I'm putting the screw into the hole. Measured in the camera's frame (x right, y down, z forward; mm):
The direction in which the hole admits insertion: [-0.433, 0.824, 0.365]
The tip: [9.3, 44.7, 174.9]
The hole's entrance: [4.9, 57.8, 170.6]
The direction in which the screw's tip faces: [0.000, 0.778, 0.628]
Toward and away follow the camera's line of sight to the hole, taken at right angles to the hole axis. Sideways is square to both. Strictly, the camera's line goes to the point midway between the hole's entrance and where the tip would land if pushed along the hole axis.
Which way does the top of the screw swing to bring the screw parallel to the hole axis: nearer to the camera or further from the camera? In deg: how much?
25 degrees further
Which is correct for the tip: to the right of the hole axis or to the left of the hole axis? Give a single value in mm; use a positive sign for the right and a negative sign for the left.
-4.0
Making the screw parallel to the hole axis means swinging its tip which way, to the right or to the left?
Left
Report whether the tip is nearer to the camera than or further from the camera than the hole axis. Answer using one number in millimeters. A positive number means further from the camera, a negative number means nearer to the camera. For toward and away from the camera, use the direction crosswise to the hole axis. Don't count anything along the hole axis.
8.4
